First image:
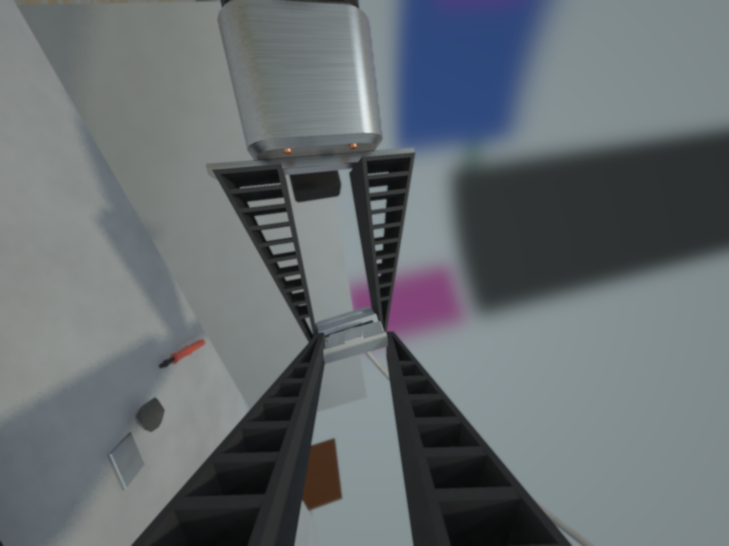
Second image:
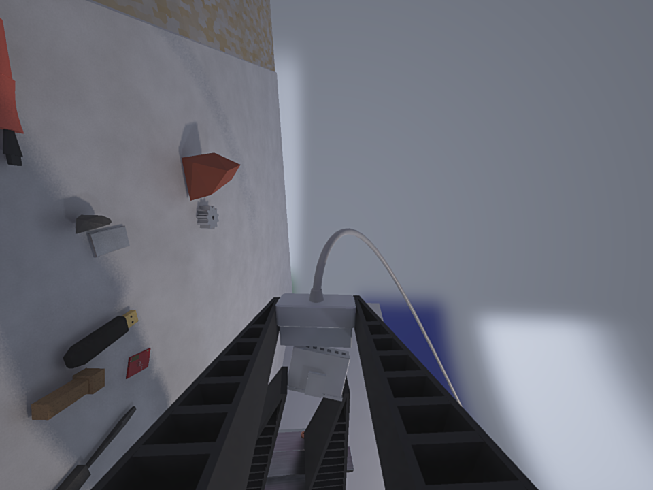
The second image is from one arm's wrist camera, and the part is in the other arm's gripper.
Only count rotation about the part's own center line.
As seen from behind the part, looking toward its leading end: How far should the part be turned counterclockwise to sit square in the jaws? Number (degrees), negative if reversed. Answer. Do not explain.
-15
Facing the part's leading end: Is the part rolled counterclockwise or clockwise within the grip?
clockwise
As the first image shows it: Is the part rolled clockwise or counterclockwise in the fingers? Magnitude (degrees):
counterclockwise, 15°
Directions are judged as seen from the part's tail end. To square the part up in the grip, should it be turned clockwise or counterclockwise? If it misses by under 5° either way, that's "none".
clockwise
